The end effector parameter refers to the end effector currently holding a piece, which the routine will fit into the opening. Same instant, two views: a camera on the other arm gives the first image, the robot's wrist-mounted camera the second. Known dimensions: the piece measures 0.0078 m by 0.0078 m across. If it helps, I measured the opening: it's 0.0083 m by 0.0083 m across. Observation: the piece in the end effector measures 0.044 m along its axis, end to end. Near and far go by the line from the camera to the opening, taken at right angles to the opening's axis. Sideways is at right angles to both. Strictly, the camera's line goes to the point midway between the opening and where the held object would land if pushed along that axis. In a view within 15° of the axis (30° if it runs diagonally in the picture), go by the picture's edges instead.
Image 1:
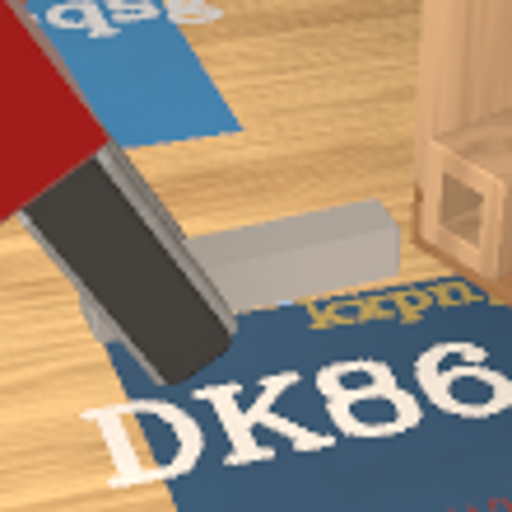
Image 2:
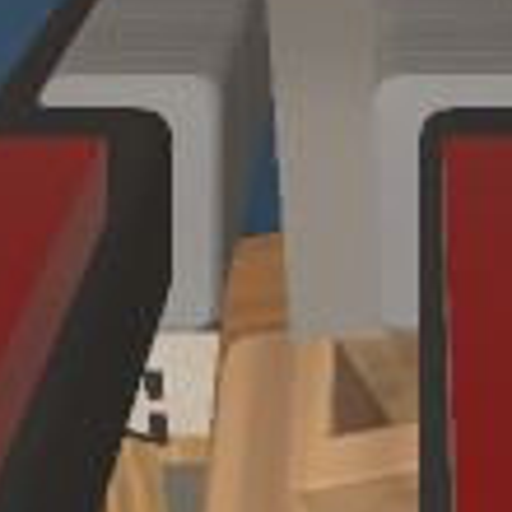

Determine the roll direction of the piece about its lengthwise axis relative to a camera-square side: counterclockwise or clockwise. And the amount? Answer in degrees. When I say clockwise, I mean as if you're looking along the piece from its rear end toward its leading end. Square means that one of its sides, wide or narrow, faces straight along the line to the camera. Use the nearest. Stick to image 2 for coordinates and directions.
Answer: Clockwise, 5 deg

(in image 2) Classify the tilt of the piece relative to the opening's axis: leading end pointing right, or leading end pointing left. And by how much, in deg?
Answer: Left, 17 deg

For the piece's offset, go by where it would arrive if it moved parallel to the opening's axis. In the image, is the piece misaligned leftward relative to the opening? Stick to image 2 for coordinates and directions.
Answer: No

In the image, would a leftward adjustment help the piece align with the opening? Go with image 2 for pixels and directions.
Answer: Yes

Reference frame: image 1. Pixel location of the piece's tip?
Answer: (390, 236)

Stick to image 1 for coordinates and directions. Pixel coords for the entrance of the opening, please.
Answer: (459, 211)

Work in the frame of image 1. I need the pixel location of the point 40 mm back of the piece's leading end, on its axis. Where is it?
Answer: (111, 297)

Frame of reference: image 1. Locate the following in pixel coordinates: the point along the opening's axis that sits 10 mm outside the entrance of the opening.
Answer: (405, 234)

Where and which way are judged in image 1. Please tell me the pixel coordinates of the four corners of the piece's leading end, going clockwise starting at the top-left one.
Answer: (381, 202), (400, 227), (399, 270), (380, 245)

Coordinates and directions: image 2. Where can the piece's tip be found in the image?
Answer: (342, 296)

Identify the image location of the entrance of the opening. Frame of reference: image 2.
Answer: (377, 374)

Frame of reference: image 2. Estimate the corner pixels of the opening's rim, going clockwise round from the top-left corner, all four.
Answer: (334, 334), (422, 316), (423, 416), (330, 434)

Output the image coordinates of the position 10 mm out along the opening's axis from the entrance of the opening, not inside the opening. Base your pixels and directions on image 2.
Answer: (338, 312)

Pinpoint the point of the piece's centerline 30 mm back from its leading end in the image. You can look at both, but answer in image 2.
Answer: (331, 45)

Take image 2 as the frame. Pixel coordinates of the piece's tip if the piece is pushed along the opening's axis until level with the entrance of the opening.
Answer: (389, 370)

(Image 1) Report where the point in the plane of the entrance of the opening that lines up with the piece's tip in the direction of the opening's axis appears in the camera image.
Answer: (453, 209)
